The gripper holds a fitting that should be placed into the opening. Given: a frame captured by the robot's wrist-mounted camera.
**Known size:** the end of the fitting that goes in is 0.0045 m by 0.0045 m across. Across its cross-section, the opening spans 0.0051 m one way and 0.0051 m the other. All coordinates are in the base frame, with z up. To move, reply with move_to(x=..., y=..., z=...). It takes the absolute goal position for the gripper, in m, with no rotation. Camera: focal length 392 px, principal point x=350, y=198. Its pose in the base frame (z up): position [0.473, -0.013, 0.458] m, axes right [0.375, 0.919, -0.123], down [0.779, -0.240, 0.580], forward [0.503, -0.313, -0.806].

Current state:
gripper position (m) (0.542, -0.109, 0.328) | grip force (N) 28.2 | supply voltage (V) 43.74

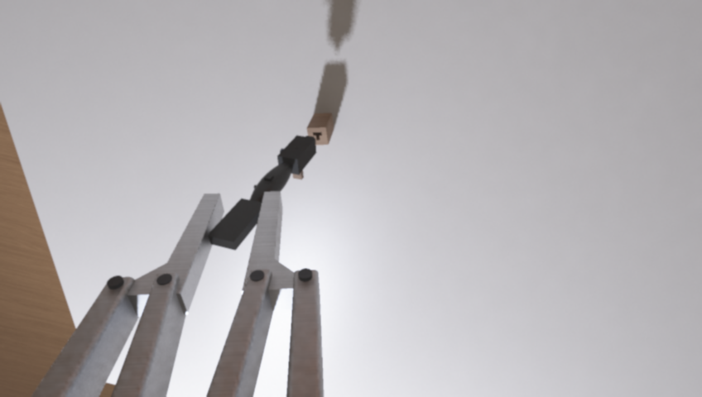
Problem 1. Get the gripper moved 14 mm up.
move_to(x=0.542, y=-0.109, z=0.342)

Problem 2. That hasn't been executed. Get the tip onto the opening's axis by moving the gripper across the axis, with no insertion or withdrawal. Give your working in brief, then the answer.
Now at (0.542, -0.109, 0.328)
Move by (0.002, 0.002, 0.000)
x: 0.542 + 0.002 = 0.544
y: -0.109 + 0.002 = -0.107
z: 0.328 + 0.000 = 0.328
Final answer: move_to(x=0.544, y=-0.107, z=0.328)
